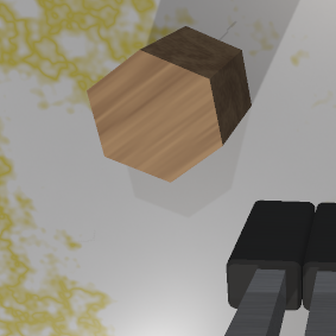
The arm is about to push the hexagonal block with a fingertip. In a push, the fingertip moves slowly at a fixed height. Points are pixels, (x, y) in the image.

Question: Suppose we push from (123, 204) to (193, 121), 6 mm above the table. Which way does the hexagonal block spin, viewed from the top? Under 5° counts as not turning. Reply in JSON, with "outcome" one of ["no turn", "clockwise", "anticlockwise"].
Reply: {"outcome": "anticlockwise"}
